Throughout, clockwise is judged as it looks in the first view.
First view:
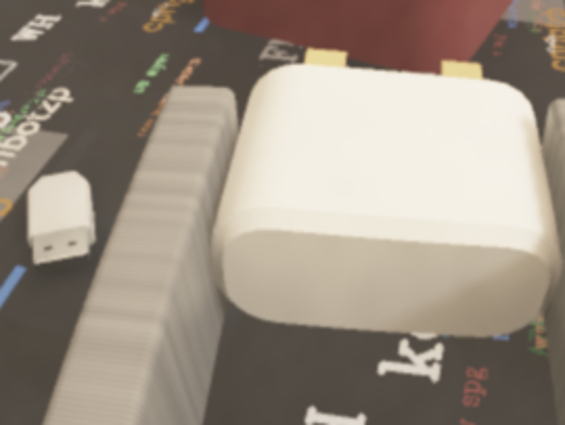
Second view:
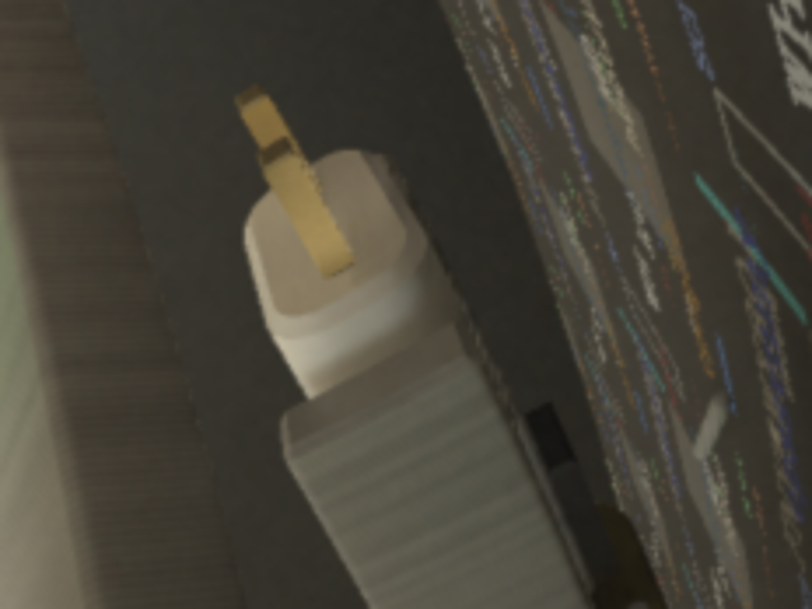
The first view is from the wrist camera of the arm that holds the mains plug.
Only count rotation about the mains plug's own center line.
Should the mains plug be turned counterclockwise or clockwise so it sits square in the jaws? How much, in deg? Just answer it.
Counterclockwise, 4°

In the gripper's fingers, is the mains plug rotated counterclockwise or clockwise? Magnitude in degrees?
Clockwise, 4°
